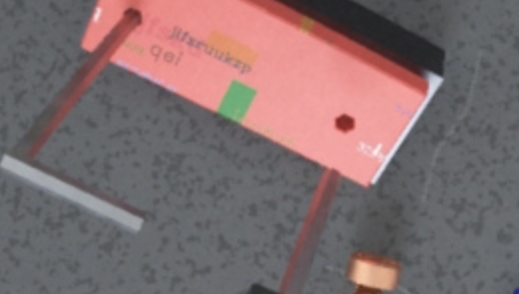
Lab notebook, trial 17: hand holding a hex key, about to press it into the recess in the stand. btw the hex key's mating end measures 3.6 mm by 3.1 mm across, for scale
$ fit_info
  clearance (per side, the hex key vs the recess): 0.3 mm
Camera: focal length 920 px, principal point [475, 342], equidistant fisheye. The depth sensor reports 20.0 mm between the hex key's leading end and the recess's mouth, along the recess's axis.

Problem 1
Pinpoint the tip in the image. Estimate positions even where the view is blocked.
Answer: [332, 175]

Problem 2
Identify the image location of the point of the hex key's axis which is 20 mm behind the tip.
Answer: [309, 237]

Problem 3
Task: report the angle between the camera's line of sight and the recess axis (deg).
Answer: 28.5°

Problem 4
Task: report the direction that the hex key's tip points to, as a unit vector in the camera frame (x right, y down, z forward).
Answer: [0.06, -0.65, 0.75]

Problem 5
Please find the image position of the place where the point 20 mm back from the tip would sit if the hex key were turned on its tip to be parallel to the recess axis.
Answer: [317, 238]

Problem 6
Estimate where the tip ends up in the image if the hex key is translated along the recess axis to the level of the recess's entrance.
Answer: [345, 124]

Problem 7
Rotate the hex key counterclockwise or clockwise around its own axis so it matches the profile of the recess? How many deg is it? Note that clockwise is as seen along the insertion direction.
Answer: Can't tell exactly from this view: probably between 16.0° clockwise and 14.0° counterclockwise. A closer look or another angle would help.

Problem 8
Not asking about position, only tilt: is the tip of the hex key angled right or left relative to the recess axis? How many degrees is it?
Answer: right, 3.6°
